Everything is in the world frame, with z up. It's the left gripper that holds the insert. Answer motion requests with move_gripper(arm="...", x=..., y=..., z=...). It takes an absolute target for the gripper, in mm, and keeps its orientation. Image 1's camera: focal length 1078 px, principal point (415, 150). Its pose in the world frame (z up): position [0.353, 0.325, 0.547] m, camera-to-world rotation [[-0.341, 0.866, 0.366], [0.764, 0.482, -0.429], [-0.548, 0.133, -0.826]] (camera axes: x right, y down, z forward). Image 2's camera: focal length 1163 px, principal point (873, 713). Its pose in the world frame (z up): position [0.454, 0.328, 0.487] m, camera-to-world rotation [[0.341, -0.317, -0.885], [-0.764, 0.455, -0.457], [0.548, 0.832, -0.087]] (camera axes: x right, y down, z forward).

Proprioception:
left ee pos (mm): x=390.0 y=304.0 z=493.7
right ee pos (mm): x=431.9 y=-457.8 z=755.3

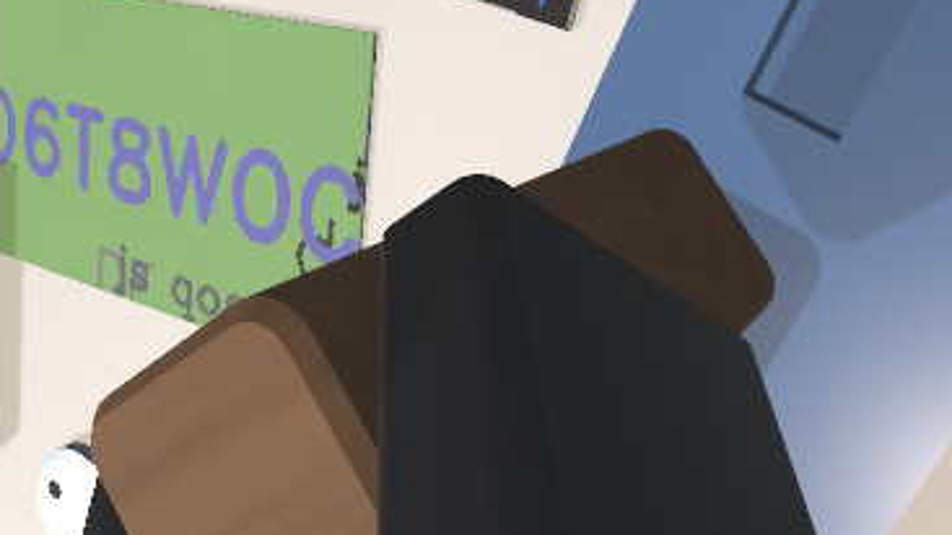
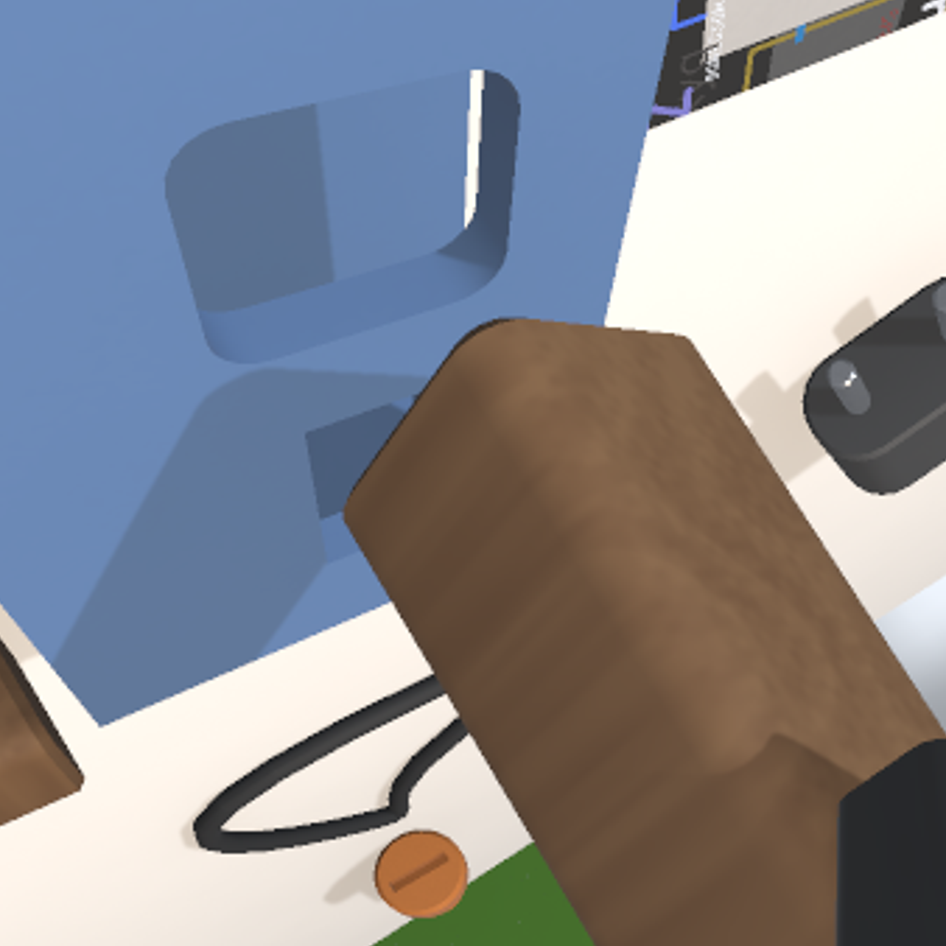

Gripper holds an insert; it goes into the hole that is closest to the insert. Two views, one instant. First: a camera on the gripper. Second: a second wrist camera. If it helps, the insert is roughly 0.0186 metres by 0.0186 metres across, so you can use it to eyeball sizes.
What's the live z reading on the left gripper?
493.7 mm
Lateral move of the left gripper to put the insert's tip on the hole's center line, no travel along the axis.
move_gripper(arm="left", x=394.5, y=307.4, z=493.7)
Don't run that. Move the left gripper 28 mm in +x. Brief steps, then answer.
Now at x=390.0 y=304.0 z=493.7
Move by x=28.0 y=0.0 z=0.0
x: 390.0 + 28.0 = 418.0
y: 304.0 + 0.0 = 304.0
z: 493.7 + 0.0 = 493.7
Final answer: move_gripper(arm="left", x=418.0, y=304.0, z=493.7)
